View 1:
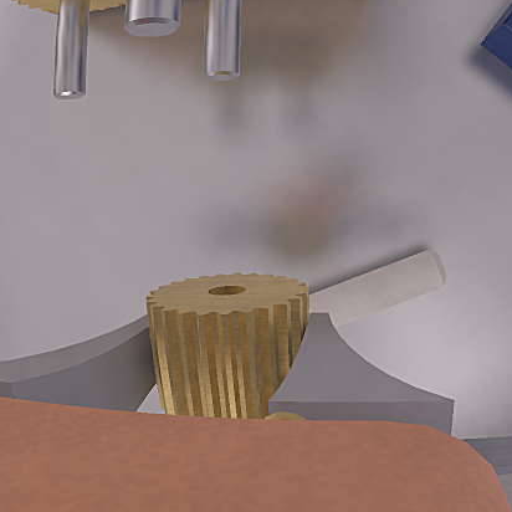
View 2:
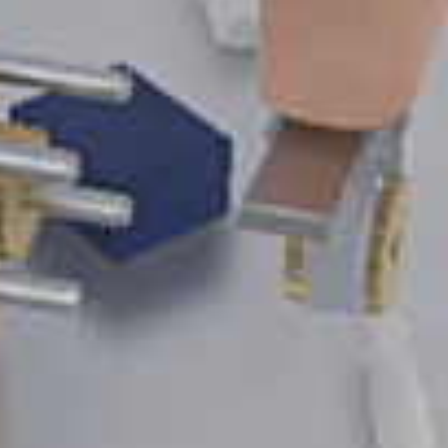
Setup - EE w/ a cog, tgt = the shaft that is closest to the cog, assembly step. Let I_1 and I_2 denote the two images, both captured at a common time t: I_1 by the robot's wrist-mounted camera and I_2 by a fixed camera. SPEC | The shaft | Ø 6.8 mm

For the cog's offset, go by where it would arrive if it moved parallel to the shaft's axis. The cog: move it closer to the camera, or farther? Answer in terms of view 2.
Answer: Farther
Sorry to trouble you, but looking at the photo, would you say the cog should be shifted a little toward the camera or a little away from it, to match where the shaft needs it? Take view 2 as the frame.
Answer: away
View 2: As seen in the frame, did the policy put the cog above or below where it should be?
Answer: Above
